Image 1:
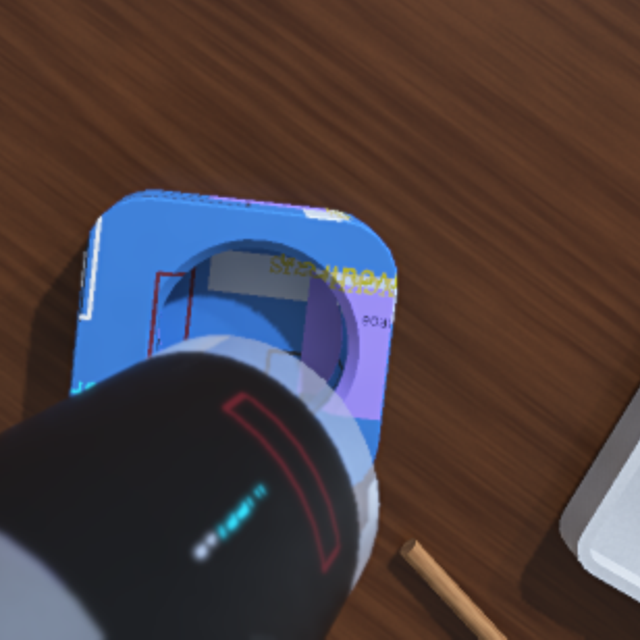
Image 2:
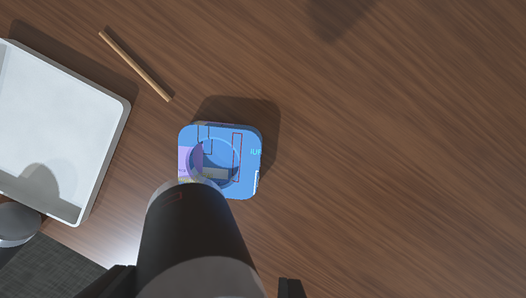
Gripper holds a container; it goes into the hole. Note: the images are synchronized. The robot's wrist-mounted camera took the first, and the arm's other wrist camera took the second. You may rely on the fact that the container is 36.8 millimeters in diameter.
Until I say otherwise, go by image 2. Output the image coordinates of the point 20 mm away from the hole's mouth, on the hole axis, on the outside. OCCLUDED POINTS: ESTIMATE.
[206, 174]

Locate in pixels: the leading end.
[188, 208]

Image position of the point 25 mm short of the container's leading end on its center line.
[191, 238]

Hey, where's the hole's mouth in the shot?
[213, 164]

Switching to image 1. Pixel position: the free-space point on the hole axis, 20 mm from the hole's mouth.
[254, 375]

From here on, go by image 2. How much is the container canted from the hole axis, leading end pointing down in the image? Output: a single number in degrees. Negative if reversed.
-1

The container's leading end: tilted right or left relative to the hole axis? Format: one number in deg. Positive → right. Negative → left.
-22

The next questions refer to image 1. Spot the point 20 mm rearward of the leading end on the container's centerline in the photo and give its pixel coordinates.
[172, 539]

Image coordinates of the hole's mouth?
[251, 345]

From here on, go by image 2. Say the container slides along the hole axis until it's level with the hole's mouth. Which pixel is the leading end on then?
[217, 164]

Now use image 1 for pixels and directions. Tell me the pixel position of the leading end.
[238, 475]

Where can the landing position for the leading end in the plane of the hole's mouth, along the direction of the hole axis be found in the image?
[236, 346]
